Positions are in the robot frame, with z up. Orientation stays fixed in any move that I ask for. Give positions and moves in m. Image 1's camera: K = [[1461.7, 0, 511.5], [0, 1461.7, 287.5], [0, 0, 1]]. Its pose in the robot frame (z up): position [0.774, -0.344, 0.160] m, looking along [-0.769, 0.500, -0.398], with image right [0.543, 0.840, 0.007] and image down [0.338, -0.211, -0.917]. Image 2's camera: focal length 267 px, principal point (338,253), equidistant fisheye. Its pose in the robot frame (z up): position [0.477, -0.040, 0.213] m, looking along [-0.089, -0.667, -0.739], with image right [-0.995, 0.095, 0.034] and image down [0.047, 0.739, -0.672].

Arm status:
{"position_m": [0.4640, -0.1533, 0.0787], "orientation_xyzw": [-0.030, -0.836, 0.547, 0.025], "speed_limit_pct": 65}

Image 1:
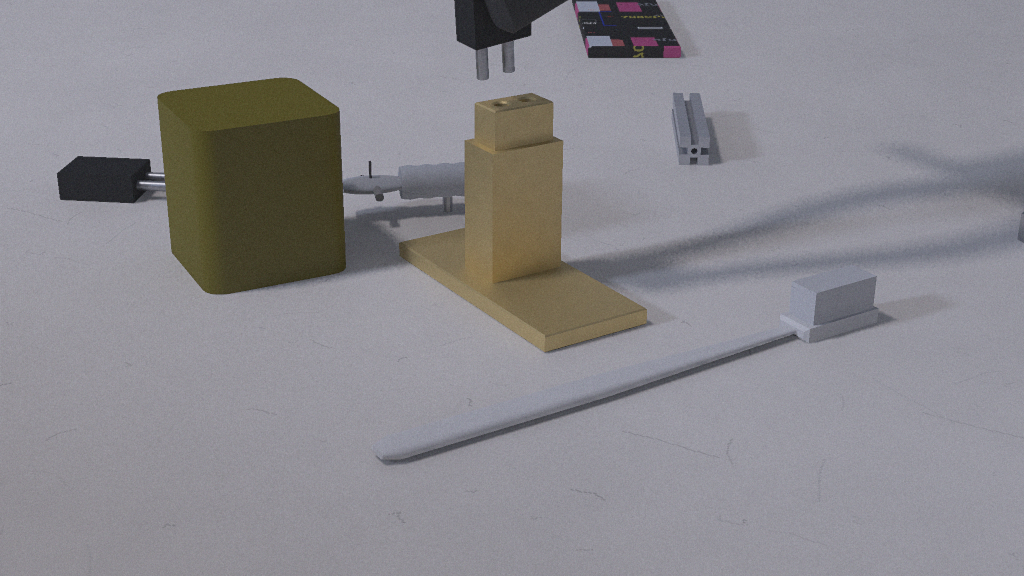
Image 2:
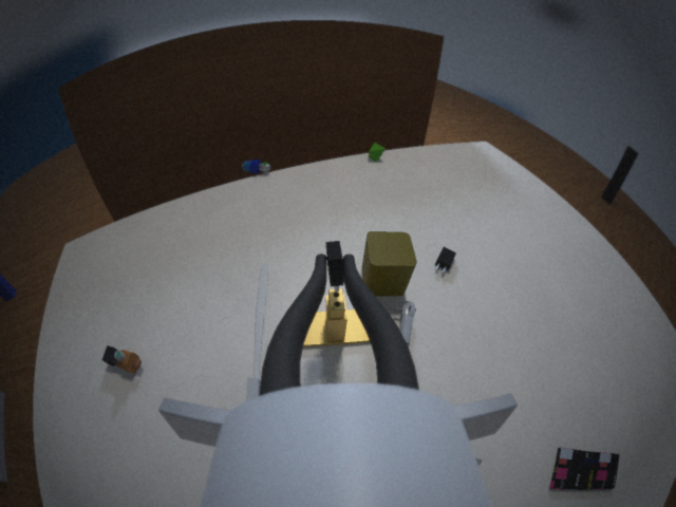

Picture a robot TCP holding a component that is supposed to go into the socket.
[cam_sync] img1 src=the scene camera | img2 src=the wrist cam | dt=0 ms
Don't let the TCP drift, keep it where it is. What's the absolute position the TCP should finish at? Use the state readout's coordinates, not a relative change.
[0.4640, -0.1533, 0.0787]

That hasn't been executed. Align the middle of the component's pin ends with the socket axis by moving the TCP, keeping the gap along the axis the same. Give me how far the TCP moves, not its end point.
[-0.0001, 0.0057, 0.0000]
